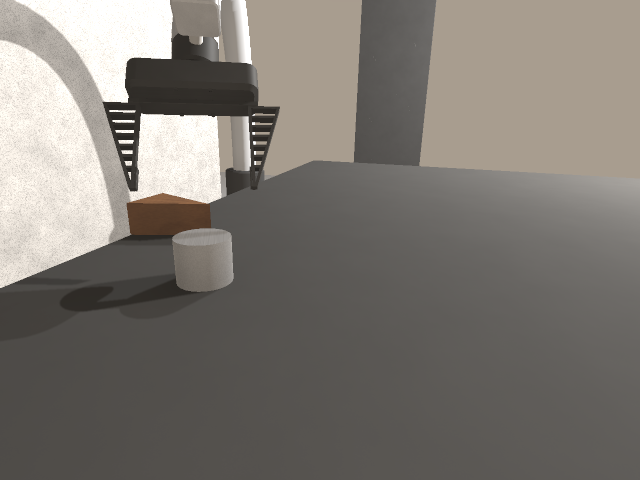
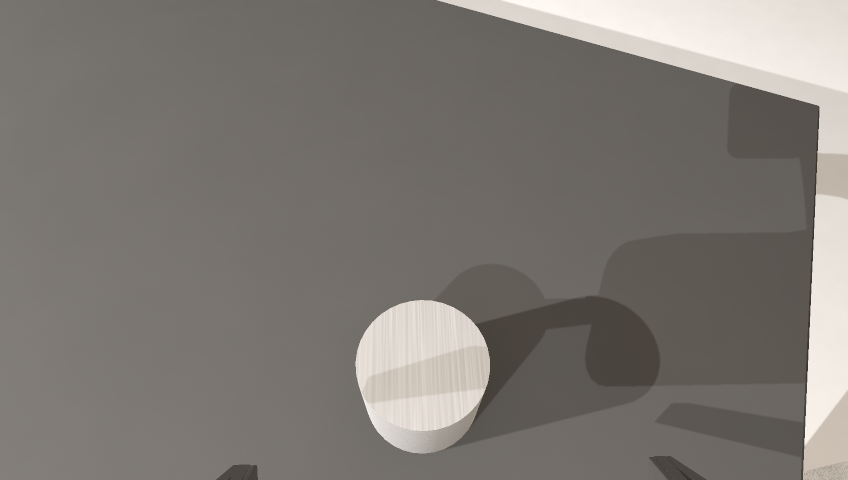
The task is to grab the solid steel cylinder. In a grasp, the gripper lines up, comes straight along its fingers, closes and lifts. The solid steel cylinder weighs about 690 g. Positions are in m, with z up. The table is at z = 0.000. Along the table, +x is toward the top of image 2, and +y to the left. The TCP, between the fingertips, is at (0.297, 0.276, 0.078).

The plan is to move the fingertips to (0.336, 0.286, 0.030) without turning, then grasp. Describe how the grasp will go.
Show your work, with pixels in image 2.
Open fingertips: (283, 385) and (551, 381)
Their height above the table: 0.030 m
Way in: clear.
The fingers overlap it by 0.019 m from their tips.
Width at the pads: 0.050 m
Once gripped, the pads press on it about 5° from head-on.
Weight: about 690 g
Center of mass: (422, 378)
The pads can hold that.
Answer: It's held firmly, and lifts cleanly.
